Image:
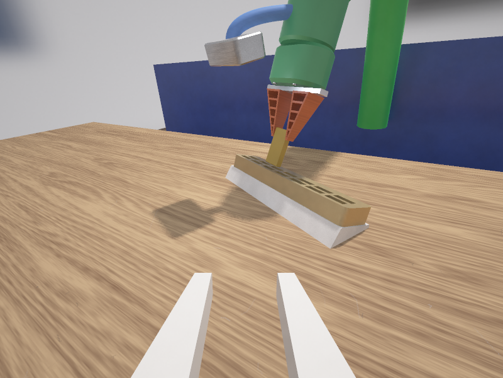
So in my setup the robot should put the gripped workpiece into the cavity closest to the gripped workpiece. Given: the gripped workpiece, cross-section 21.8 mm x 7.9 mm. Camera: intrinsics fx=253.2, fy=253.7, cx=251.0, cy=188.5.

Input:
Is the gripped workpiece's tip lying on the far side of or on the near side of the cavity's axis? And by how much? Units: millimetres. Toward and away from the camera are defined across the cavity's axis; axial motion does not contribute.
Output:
Can't tell exactly from this view: somewhere between 15 mm to the near side and 14 mm to the far side. A closer look or another angle would help.

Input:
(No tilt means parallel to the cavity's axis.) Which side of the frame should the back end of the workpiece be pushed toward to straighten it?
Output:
Left

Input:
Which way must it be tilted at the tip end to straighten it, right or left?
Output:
right

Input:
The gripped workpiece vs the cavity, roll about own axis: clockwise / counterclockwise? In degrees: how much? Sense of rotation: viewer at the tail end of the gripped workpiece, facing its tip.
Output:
Hard to tell from this view: somewhere between 6° clockwise and 22° counterclockwise. A closer look or another angle would help.

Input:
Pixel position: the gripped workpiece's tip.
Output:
[272, 164]

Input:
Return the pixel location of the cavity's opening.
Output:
[268, 167]

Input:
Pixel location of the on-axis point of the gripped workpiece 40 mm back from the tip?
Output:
[282, 134]

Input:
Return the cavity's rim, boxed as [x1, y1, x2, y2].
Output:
[260, 165, 276, 170]

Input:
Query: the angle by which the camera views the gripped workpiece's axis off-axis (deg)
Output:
82°

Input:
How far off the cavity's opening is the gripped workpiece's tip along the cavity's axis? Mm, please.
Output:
5 mm

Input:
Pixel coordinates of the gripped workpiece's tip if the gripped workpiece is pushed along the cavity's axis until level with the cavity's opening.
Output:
[271, 168]

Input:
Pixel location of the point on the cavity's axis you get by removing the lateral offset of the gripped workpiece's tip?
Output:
[269, 163]
